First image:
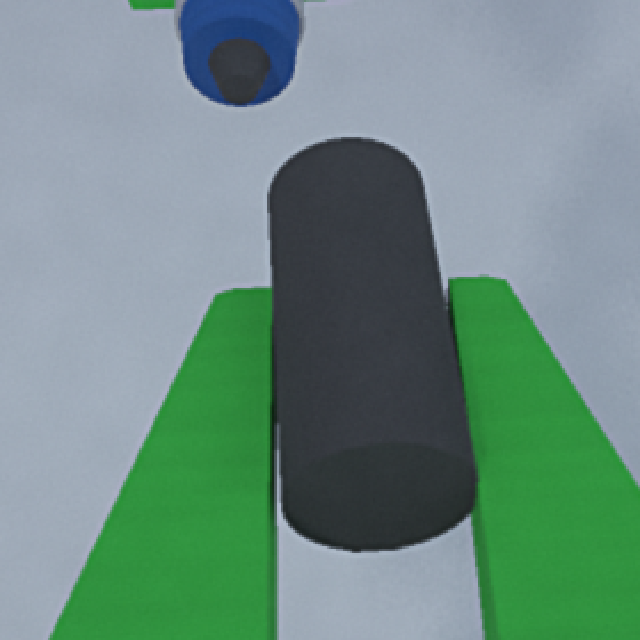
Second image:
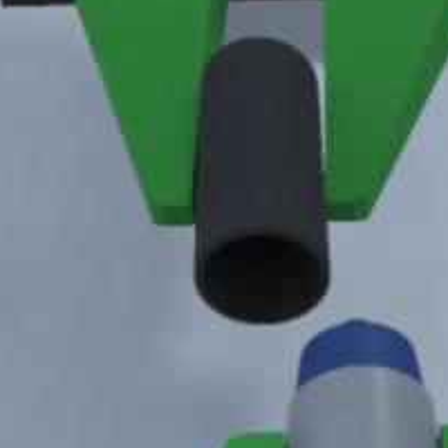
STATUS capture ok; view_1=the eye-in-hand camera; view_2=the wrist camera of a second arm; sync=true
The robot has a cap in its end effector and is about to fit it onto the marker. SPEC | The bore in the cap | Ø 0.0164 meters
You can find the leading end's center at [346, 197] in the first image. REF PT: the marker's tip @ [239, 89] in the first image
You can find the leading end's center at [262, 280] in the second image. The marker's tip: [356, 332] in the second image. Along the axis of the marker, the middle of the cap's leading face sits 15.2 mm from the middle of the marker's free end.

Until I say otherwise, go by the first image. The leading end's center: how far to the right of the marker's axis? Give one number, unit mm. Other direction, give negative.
+12.5

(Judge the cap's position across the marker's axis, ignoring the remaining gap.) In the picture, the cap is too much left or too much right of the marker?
Too much right

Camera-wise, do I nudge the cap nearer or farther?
nearer

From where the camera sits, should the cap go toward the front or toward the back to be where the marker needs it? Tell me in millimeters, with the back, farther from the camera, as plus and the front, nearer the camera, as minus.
-4.2 mm

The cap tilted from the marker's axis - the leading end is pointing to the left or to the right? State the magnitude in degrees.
1° left

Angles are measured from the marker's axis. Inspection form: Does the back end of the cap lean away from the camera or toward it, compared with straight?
The back end leans 2° toward the camera.

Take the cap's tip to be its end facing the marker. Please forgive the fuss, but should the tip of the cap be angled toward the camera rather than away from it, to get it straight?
Yes

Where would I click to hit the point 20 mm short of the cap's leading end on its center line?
[360, 323]

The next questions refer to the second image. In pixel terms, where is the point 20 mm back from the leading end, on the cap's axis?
[261, 182]

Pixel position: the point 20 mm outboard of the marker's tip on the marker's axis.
[351, 225]

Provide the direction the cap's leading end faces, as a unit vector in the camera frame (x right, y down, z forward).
[0.05, 0.82, -0.57]

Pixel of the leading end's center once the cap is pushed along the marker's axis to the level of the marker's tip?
[260, 362]

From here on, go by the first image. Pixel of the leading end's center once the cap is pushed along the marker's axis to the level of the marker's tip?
[339, 113]

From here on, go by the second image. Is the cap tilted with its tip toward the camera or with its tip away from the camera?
It's tilted 2° with its tip away from the camera.
